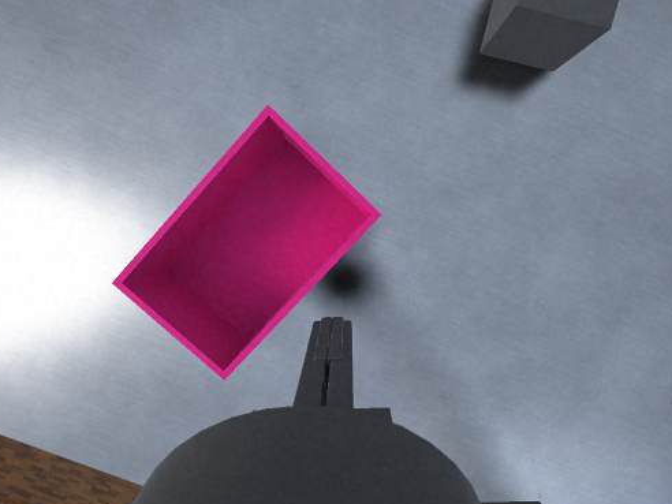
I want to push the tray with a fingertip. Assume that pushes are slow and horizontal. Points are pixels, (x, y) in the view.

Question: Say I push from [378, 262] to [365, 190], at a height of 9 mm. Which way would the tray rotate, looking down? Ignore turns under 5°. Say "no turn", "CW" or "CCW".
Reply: CCW

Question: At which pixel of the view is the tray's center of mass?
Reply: [260, 245]
